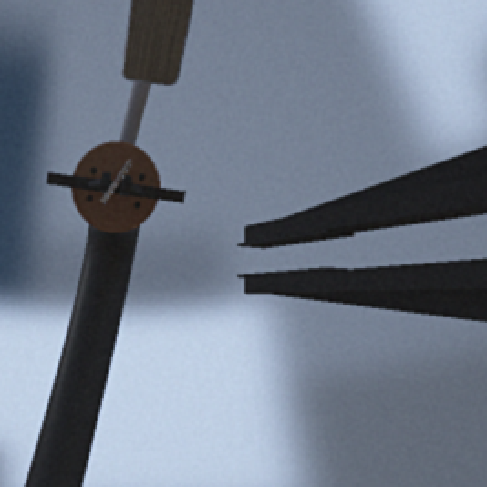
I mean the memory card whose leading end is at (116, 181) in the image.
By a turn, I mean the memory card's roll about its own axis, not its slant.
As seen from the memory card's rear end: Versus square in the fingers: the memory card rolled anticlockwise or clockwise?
anticlockwise
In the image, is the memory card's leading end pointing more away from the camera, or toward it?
toward
